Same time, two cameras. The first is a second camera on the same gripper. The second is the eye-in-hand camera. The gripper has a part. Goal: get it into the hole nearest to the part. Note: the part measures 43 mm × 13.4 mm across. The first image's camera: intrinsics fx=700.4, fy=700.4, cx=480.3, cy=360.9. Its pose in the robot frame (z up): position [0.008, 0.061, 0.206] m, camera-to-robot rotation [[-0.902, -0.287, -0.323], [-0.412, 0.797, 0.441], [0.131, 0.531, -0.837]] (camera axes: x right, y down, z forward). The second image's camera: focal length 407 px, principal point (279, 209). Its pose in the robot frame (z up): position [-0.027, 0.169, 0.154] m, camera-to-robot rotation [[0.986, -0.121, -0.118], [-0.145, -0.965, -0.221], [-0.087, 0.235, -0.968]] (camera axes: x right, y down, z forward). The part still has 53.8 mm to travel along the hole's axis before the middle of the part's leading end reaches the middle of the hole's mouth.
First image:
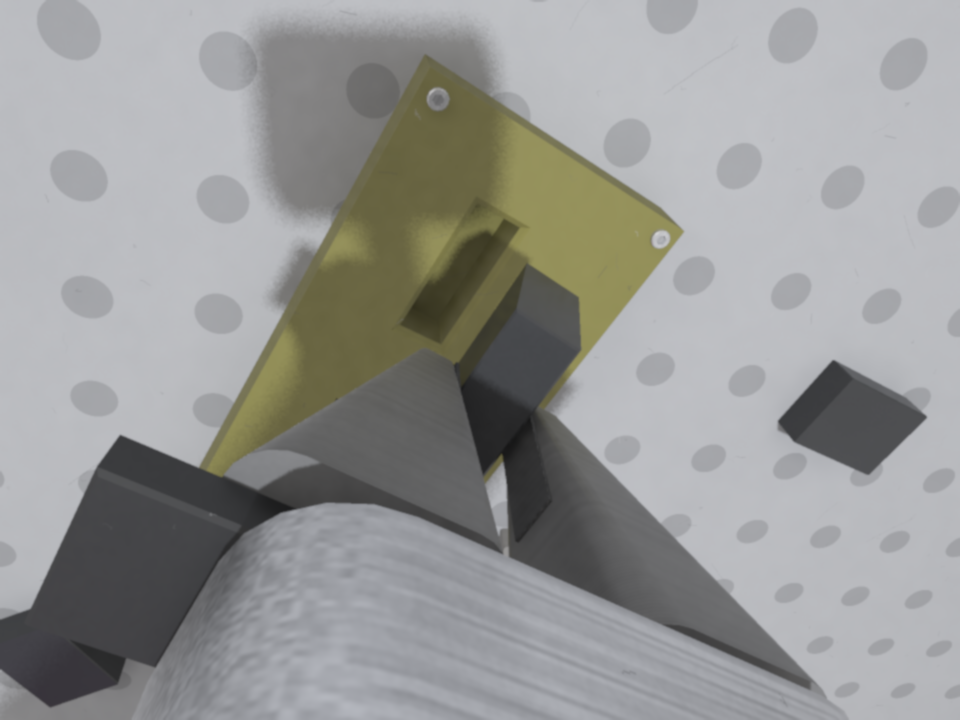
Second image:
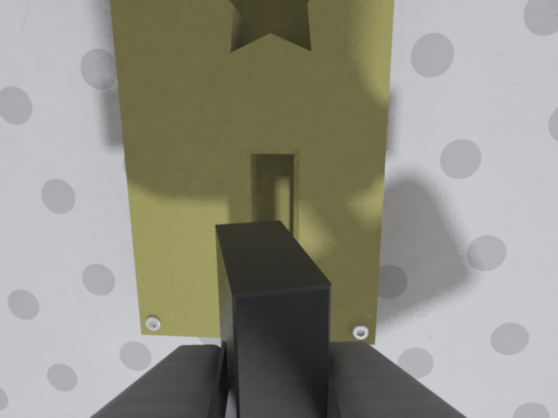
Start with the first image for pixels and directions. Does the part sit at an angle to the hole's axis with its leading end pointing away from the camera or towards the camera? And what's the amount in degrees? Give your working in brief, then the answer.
Leading end at (498, 356)
30 mm back along its center line: (483, 415)
If it were straight, that would be at (522, 439)
The difference has a component of 28.5 px towards the camera
At about 4.18 px/mm, that's 28.5 / 4.18 = 6.8 mm
Its back end leans asin(6.8 / 30) = 13° that way, so its leading end points away from the camera
=> away, 13 deg
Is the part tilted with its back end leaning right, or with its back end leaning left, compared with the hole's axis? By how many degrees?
left, 11 deg
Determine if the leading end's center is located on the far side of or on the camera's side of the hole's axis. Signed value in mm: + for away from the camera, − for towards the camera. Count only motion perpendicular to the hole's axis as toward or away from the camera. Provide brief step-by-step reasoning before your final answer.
The first image: leading end at (498, 356), hole at (458, 280)
The second image: leading end at (250, 316), hole at (272, 219)
Let g be the gap along the axis, d the offset away from the first image's camera, and s the offset to the right in the first image
s ≈ 4.8 mm
In the first image it looks 18.5 mm out along the axis: 0.44 g + 0.9 d - 0.02 s = 18.5
In the second image it looks 21.4 mm out along the axis: 0.28 g - 0.37 d + 0.89 s = 21.4
Solving: g = 53.8 mm, d = -5.6 mm
=> -5.6
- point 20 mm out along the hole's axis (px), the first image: (466, 312)
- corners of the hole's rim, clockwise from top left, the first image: (478, 205), (521, 230), (441, 347), (400, 328)
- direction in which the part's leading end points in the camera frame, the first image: [0.12, -0.37, 0.92]
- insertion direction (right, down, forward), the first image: [-0.13, -0.53, 0.84]
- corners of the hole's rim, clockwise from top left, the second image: (249, 154), (293, 154), (293, 280), (252, 279)
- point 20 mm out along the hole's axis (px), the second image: (264, 236)
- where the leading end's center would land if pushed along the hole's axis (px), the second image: (274, 240)
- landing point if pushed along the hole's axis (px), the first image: (470, 258)
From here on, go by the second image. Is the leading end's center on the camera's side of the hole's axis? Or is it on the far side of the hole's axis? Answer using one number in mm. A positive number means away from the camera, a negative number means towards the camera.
6.8
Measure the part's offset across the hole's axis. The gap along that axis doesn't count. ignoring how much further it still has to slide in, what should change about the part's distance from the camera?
make it closer
